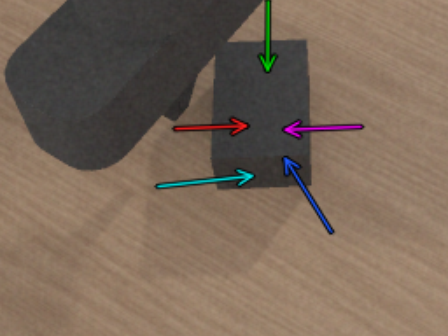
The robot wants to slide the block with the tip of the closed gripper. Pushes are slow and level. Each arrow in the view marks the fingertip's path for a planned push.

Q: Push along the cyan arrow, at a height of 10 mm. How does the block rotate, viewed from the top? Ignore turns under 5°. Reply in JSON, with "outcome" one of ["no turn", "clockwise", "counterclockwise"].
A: {"outcome": "counterclockwise"}
